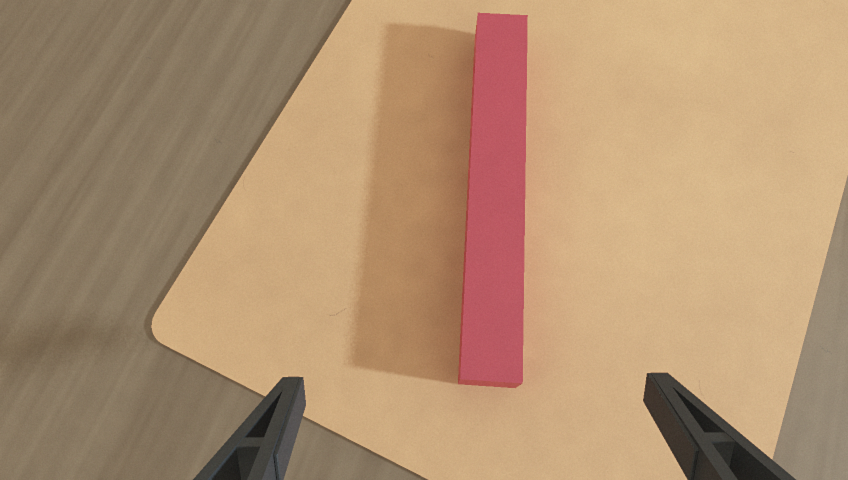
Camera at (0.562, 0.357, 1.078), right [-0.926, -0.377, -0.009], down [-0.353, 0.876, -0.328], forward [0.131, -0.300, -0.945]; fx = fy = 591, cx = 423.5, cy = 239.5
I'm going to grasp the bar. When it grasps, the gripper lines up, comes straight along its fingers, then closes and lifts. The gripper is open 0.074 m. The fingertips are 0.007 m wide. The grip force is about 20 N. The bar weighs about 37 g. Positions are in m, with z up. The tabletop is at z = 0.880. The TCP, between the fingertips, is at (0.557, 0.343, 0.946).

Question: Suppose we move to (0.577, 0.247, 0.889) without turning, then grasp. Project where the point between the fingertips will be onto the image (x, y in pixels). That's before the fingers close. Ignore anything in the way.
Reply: (504, 128)

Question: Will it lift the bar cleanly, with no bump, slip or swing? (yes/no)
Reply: yes

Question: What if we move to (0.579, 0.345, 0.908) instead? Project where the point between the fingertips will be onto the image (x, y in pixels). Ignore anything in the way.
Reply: (388, 377)

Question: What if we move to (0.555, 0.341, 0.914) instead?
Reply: (474, 396)
